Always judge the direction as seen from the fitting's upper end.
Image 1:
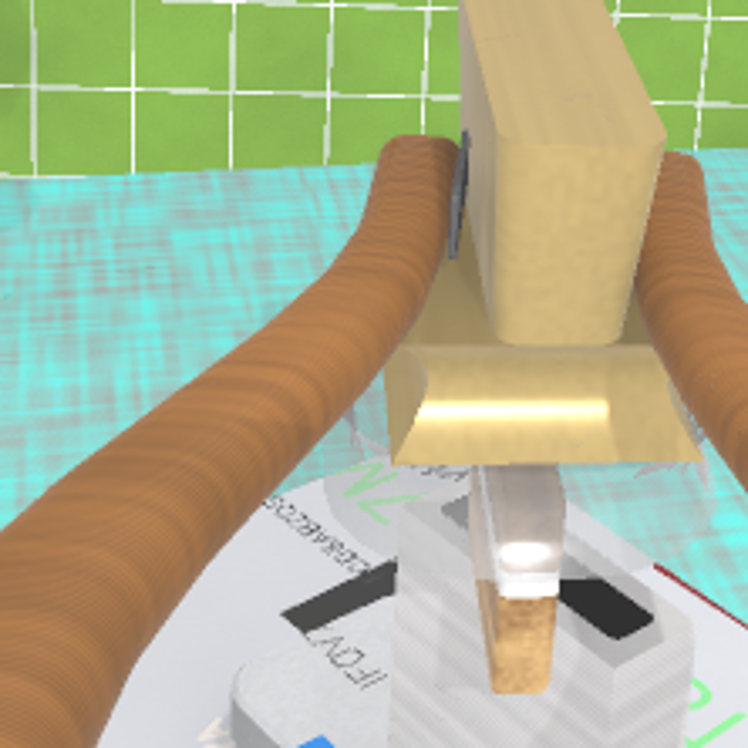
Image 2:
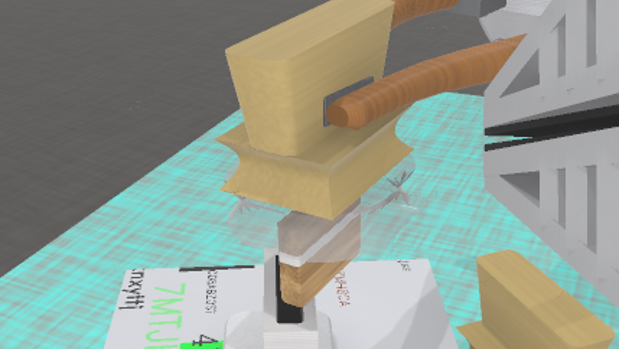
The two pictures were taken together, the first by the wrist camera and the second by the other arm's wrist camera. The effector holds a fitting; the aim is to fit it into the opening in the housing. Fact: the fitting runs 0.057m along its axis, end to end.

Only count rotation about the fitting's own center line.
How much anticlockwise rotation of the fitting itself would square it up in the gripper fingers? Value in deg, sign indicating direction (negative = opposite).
-8.4

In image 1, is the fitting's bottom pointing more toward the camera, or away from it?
away

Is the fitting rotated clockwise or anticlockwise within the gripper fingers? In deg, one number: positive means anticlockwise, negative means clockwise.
8.4
